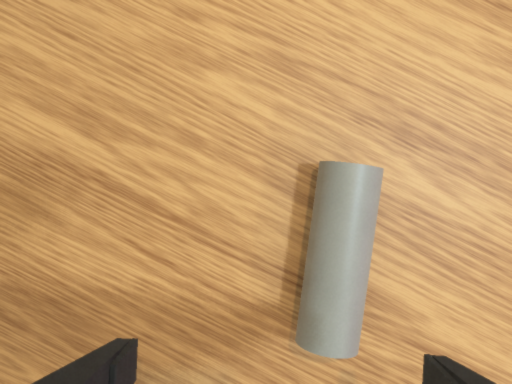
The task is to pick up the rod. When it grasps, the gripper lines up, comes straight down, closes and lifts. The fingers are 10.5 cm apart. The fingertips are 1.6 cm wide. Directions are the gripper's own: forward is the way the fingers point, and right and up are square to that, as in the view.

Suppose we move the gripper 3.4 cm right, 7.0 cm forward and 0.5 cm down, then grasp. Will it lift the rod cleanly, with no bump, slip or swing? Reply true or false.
false

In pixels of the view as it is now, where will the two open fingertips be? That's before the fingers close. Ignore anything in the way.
(238, 317) and (435, 327)

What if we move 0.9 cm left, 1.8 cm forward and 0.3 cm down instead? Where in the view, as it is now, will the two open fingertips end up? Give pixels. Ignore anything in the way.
(127, 347) and (382, 361)

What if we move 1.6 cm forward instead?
(149, 342) and (406, 356)
